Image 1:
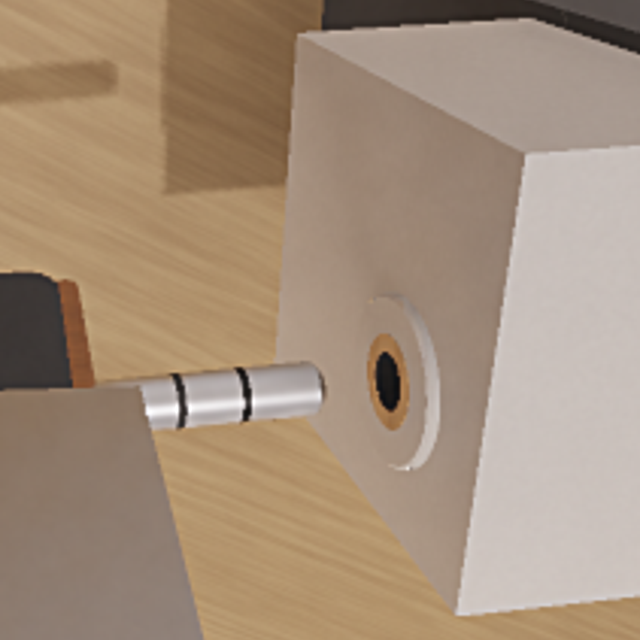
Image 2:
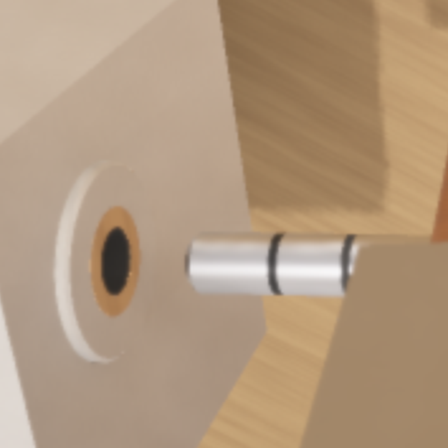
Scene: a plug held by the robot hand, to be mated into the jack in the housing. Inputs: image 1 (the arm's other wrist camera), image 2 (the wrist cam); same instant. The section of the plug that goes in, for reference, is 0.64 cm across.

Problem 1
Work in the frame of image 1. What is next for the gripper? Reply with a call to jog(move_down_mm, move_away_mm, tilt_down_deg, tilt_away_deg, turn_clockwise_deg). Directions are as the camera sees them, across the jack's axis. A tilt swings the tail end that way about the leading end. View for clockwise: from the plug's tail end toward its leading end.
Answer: jog(0.1, -0.2, 0, 0, 0)
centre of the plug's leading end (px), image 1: (318, 387)
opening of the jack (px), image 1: (387, 381)
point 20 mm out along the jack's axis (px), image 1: (220, 397)
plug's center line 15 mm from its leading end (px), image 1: (192, 399)
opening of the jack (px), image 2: (115, 261)
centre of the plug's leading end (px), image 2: (193, 262)
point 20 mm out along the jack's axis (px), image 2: (302, 265)
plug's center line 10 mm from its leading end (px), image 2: (287, 264)
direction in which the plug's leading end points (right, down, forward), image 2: [-0.99, -0.01, 0.13]
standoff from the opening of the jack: 8 mm
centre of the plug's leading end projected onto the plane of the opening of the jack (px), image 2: (116, 260)
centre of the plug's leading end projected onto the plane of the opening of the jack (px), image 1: (387, 381)
